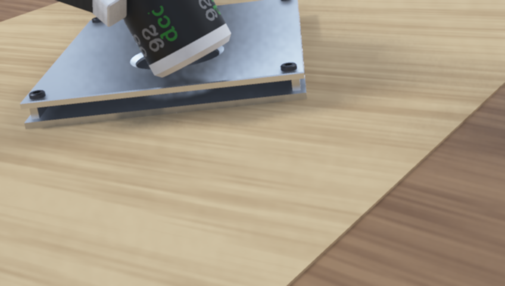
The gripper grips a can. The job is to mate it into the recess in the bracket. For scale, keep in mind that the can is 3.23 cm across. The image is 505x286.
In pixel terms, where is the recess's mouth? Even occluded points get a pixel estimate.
[177, 54]
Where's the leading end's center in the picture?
[195, 59]
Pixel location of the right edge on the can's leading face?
[228, 40]
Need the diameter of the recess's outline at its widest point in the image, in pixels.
85 px
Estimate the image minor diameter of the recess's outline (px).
22 px
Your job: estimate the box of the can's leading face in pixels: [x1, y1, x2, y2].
[161, 40, 228, 77]
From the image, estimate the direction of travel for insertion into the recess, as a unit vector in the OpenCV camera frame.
[0.12, 0.93, 0.36]
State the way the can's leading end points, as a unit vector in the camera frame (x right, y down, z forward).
[0.47, 0.87, 0.15]
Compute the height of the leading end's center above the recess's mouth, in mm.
8.0 mm
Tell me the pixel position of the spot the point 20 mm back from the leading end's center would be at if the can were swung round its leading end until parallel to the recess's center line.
[187, 6]
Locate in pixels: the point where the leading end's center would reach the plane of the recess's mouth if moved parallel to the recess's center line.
[198, 79]
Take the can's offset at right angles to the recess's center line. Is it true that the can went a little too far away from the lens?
No
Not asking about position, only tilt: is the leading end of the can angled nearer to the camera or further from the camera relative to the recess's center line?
Nearer
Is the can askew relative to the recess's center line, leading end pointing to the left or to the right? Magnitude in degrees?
Right, 20°
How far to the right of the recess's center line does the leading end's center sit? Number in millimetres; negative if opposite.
+6.8
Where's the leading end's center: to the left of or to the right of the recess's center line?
Right
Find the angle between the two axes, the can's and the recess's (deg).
24°
